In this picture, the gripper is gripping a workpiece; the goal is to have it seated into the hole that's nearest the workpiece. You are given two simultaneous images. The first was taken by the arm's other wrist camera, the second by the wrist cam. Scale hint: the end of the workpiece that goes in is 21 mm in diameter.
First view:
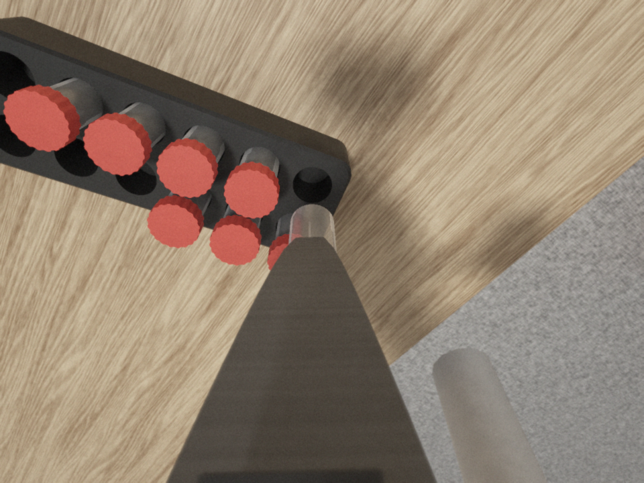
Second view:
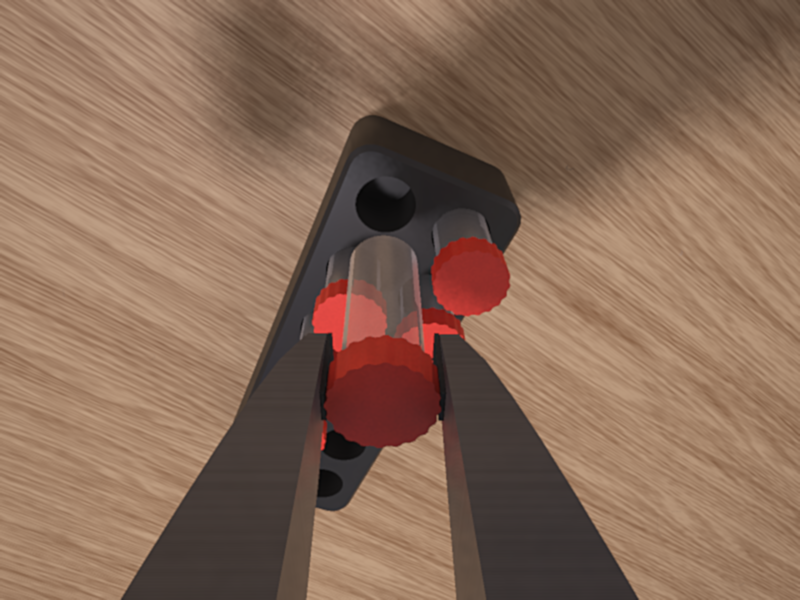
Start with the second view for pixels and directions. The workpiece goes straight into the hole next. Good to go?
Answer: Yes. It's lined up and straight, so slide it straight in.
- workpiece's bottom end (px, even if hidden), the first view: (312, 222)
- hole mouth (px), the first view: (312, 185)
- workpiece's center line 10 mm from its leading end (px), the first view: (312, 233)
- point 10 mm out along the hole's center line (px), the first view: (312, 193)
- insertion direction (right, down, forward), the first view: [-0.01, -0.56, 0.83]
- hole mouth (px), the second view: (385, 205)
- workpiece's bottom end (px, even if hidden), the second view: (383, 263)
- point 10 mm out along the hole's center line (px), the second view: (385, 217)
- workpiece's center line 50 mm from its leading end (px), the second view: (383, 367)
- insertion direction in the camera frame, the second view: [-0.01, -0.56, 0.83]
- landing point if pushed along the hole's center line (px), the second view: (384, 205)
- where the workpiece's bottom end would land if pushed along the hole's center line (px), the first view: (312, 184)
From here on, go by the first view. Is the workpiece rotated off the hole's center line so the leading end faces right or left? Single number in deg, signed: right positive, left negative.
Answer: -0.1
